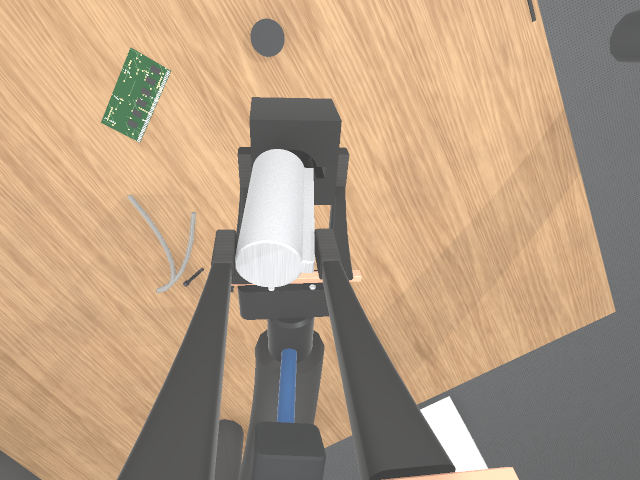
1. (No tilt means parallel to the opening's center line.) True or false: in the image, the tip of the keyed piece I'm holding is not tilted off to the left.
True
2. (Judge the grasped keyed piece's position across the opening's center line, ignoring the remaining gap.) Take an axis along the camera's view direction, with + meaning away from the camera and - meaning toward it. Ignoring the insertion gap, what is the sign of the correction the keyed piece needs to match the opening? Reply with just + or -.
+
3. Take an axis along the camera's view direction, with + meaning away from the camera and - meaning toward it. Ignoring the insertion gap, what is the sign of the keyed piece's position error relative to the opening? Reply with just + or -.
-
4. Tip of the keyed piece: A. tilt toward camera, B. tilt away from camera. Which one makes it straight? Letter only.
B
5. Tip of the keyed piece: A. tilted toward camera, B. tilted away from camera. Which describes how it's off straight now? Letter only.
A
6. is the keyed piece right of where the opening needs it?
no
